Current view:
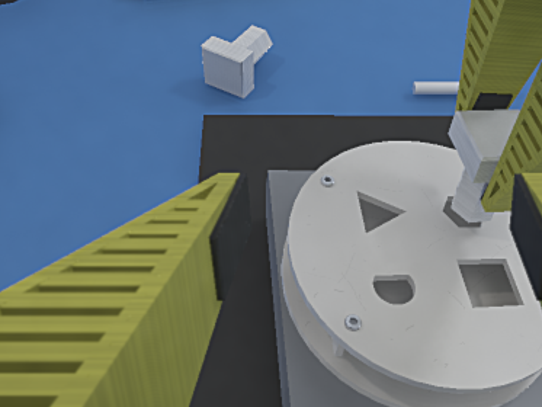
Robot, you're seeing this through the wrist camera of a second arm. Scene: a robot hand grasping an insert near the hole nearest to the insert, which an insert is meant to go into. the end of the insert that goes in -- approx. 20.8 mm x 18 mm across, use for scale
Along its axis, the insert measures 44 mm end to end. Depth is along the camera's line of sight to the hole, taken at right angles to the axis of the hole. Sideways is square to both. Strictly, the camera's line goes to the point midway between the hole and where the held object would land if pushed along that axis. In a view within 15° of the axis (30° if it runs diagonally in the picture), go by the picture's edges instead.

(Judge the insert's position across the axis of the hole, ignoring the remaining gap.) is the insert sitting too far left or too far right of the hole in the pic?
too far right
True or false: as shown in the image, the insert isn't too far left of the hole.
True
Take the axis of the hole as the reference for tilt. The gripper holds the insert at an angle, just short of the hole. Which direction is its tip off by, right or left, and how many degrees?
Right, 4 degrees
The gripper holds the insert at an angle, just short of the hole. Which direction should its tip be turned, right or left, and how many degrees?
Left, 4 degrees
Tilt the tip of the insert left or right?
Left
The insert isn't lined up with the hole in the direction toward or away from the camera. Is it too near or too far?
Too near
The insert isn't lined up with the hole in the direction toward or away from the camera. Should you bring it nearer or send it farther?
Farther
